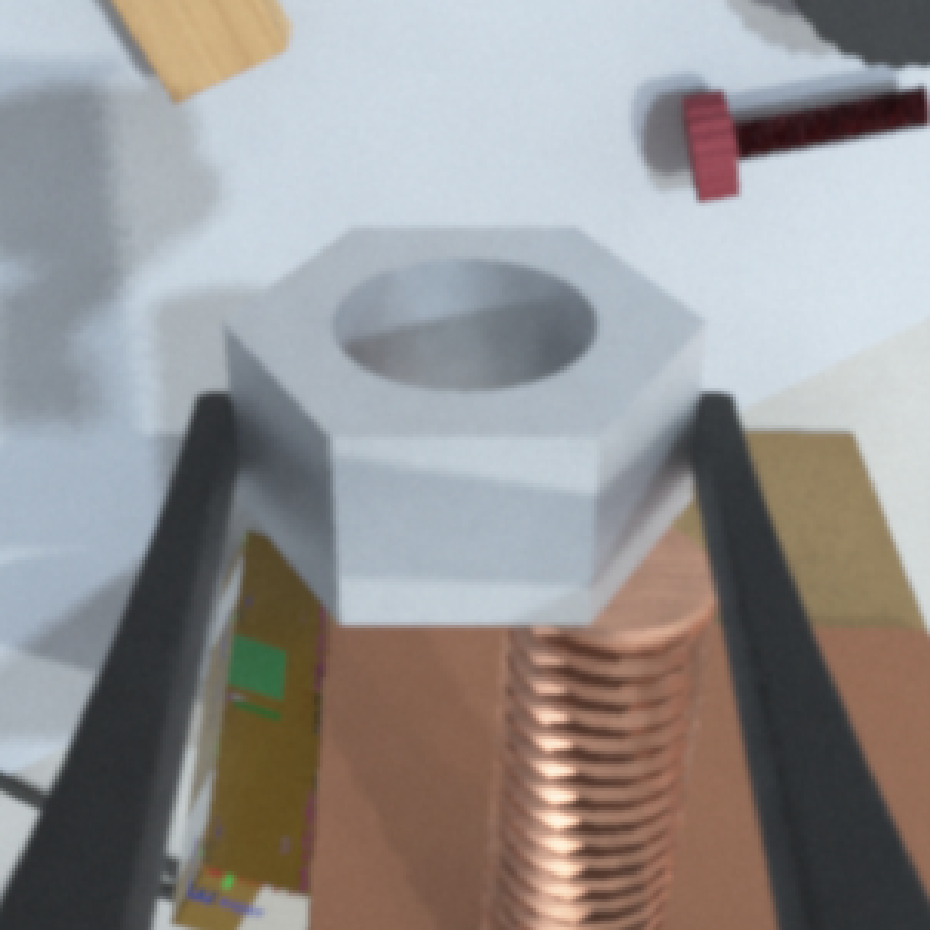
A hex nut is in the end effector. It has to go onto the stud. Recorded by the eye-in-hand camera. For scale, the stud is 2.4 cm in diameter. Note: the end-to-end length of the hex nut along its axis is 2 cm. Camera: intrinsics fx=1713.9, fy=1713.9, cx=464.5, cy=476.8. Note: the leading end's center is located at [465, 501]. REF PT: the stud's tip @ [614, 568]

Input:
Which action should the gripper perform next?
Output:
Swing the hex nut's tail end 2° right, pivoting on its leading end. Move the hex nut 16 mm right and 15 mm to the far side. Then push it straight on.
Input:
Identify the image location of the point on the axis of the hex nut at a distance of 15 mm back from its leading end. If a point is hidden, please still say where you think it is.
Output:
[465, 371]
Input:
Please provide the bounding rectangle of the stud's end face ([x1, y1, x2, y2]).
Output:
[517, 510, 712, 631]
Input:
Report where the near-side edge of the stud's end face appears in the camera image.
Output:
[612, 631]
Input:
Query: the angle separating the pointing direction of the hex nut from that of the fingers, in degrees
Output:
90°
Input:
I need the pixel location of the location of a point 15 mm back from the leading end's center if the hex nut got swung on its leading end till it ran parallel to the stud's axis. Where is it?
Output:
[472, 371]
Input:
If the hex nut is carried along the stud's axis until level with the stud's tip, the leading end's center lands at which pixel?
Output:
[457, 641]
